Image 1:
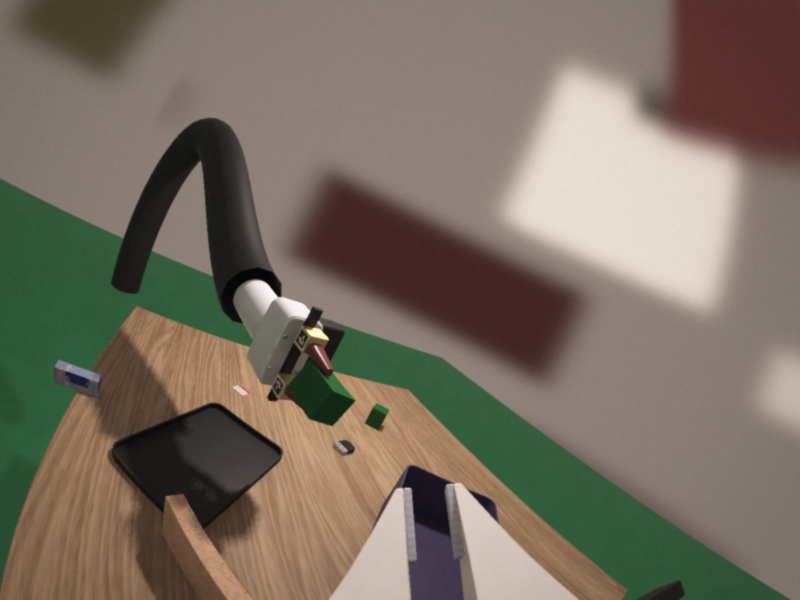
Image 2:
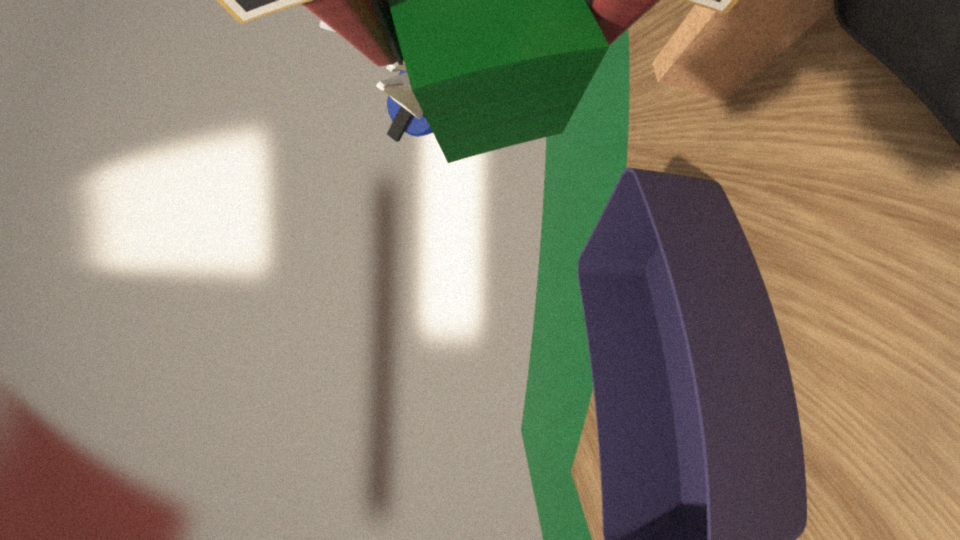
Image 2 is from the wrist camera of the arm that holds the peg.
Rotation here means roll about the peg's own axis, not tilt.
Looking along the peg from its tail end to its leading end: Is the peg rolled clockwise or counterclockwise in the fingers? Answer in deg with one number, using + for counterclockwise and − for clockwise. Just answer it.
+15

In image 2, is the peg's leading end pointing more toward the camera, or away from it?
away

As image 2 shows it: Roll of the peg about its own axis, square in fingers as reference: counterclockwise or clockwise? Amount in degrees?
counterclockwise, 15°

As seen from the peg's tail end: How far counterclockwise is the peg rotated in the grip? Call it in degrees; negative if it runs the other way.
+15

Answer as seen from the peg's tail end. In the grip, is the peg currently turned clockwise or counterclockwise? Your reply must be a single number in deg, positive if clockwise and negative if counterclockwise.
-15
